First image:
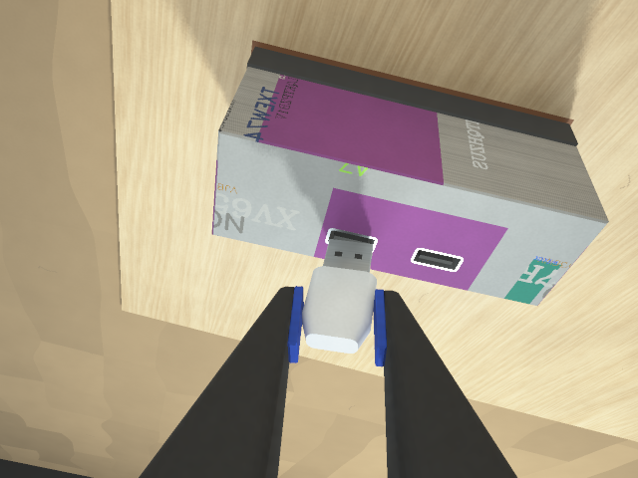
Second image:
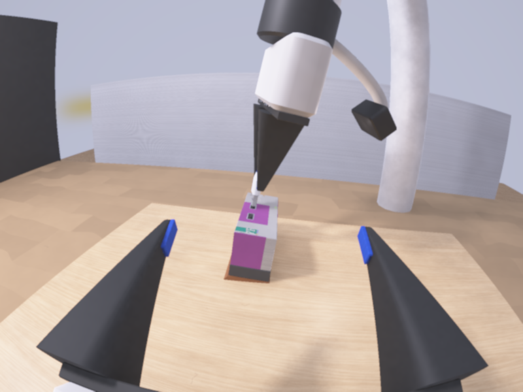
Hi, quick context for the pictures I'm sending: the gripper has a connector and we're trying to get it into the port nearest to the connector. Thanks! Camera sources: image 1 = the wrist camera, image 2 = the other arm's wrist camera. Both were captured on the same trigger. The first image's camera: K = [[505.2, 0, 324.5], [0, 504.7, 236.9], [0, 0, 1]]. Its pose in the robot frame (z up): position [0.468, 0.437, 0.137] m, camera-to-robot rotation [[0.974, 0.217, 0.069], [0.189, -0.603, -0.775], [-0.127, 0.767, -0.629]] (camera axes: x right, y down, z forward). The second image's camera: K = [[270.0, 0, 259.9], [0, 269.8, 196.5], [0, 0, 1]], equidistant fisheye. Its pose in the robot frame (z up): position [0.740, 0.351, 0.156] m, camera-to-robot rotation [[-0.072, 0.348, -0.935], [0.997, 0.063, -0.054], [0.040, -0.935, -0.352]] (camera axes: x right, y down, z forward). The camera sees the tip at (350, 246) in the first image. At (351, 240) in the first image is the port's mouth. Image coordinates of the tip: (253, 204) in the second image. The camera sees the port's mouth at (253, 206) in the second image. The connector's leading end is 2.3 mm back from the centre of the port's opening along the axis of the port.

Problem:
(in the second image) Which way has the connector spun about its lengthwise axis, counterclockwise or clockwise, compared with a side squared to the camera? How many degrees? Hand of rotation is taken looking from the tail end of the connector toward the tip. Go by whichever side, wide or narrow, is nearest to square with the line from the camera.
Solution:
Hard to tell from this view: probably between 14° clockwise and 26° counterclockwise. I'd look again from closer, or from another side.
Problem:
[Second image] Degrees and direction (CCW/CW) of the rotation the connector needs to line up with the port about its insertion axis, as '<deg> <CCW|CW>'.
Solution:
11 CW
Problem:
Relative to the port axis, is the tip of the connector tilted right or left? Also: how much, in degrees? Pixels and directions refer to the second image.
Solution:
left, 2°
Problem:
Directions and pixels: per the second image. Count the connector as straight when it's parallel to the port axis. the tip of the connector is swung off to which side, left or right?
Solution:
left
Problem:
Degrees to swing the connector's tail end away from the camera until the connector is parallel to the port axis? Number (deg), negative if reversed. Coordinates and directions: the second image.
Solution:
-4
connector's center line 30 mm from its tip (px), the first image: (333, 334)
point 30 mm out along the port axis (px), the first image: (342, 330)
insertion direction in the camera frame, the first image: [0.11, -0.70, 0.71]
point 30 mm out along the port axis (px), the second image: (257, 178)
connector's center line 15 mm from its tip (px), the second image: (256, 190)
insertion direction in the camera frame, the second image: [-0.15, 0.92, 0.36]
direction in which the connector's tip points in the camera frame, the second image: [-0.19, 0.94, 0.29]
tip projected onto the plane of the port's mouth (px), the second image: (253, 206)
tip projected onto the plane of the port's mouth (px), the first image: (351, 241)
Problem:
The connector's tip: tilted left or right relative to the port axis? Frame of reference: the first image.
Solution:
right
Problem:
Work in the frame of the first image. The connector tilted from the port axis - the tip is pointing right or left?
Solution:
right
